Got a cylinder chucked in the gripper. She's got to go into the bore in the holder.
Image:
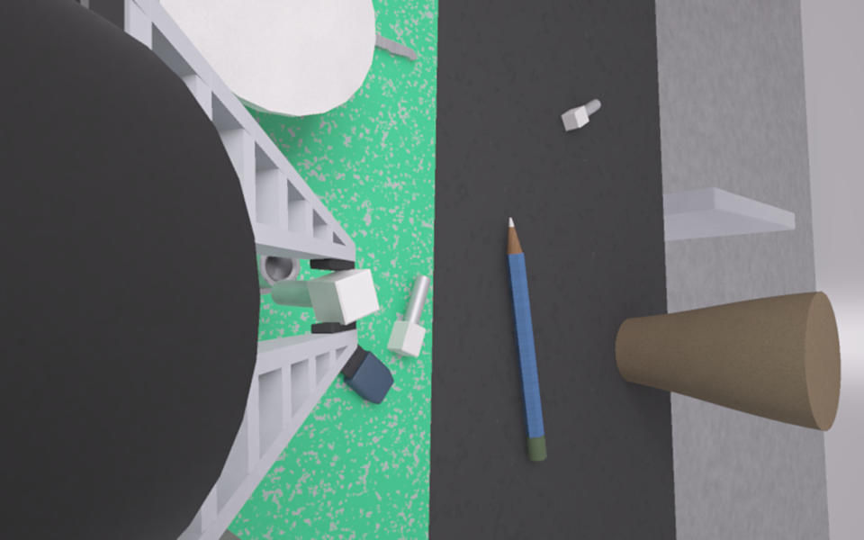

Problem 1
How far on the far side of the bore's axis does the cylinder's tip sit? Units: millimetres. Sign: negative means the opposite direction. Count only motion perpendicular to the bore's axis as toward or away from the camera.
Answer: -5.0
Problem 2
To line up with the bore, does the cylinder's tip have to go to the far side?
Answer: yes
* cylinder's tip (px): (281, 292)
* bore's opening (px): (281, 265)
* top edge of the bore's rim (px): (279, 250)
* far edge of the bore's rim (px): (294, 264)
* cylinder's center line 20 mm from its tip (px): (318, 294)
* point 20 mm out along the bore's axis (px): (315, 261)
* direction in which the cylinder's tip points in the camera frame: [-0.69, 0.01, 0.72]
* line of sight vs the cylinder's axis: 28 degrees
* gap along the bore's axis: 8.4 mm
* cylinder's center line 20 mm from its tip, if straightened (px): (318, 290)
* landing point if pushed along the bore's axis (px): (268, 293)
